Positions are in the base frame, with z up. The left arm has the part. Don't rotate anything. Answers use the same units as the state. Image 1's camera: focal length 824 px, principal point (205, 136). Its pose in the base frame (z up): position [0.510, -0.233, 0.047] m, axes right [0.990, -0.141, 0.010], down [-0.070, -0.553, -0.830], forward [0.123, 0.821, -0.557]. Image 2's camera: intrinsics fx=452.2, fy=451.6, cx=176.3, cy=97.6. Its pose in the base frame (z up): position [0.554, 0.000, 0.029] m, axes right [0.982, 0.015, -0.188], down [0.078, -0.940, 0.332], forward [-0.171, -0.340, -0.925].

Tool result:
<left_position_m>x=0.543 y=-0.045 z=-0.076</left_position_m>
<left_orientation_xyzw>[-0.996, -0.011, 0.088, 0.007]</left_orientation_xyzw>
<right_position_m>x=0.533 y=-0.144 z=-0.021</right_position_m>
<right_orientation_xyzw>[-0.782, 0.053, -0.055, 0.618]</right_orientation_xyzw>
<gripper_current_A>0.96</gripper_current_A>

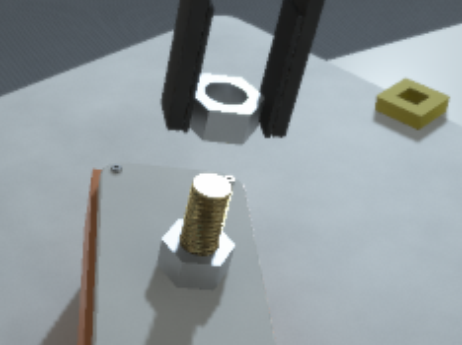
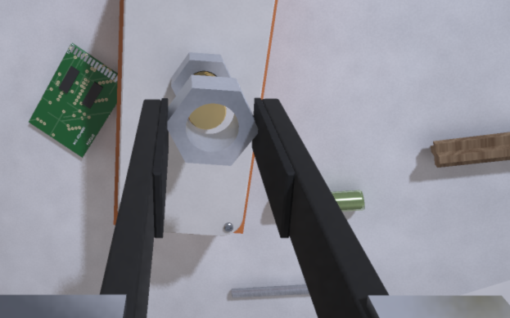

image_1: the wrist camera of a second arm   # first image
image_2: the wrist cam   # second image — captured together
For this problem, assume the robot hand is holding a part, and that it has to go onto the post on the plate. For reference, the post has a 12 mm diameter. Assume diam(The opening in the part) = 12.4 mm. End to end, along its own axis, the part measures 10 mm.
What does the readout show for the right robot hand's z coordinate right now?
-0.021

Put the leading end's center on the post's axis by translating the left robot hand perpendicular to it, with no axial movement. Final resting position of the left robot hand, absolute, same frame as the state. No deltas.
x=0.543 y=-0.052 z=-0.076

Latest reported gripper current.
0.96 A
